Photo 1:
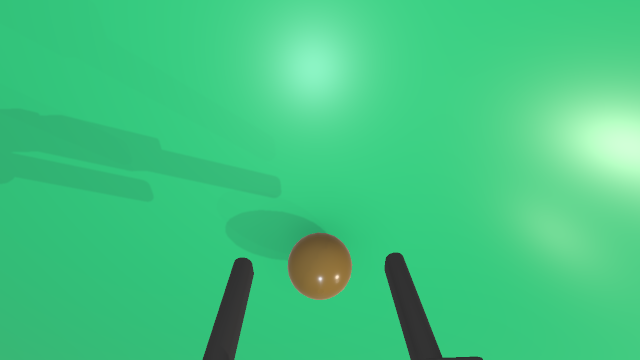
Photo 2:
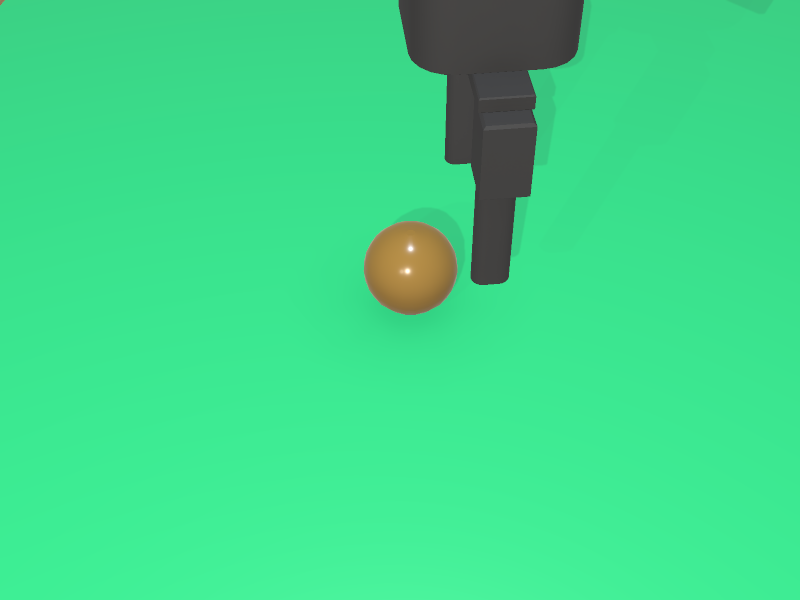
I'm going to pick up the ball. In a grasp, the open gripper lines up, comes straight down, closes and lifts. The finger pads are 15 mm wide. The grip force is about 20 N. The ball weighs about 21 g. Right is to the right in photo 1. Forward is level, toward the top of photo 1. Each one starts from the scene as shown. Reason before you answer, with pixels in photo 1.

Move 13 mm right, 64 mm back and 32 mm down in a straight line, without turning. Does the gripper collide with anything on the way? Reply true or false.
Path of the gripper's tip: (319, 266) to (337, 300)
Height above the table: 48 mm to 17 mm
Nothing is in the way.
Answer: false

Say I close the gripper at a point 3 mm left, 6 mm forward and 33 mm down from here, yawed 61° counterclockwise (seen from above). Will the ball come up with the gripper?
Open fingertips: (288, 255) and (341, 173)
Their height above the table: 15 mm
Way in: a finger hits the ball at (295, 282).
Answer: No

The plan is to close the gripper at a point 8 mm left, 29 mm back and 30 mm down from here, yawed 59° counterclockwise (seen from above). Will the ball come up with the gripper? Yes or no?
Open fingertips: (283, 297) and (332, 229)
Their height above the table: 18 mm
Way in: clear.
The fingers overlap it by 22 mm from their tips.
Width at the pads: 39 mm
Once gripped, the pads press on it about 10° from head-on.
Weight: about 21 g
Center of mass: (319, 265), 7 mm horizontally from the middle of where it's gripped
The pads can hold that.
Answer: Yes

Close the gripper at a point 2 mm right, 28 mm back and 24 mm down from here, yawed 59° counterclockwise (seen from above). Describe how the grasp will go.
Open fingertips: (296, 303) and (350, 234)
Their height above the table: 25 mm
Way in: clear.
The fingers overlap it by 16 mm from their tips.
Width at the pads: 39 mm
Once gripped, the pads press on it about 10° from head-on.
Weight: about 21 g
Center of mass: (319, 265), 1 mm horizontally from the middle of where it's gripped
The pads can hold that.
Answer: It's held firmly, and lifts cleanly.

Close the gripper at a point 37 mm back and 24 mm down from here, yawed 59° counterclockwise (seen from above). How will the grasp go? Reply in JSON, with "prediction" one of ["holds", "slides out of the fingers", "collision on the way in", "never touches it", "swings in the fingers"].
Open fingertips: (294, 312) and (345, 246)
Their height above the table: 25 mm
Way in: clear.
The fingers overlap it by 16 mm from their tips.
Width at the pads: 39 mm
Once gripped, the pads press on it about 10° from head-on.
Weight: about 21 g
Center of mass: (319, 265), 4 mm horizontally from the middle of where it's gripped
The pads can hold that.
Answer: {"prediction": "holds"}
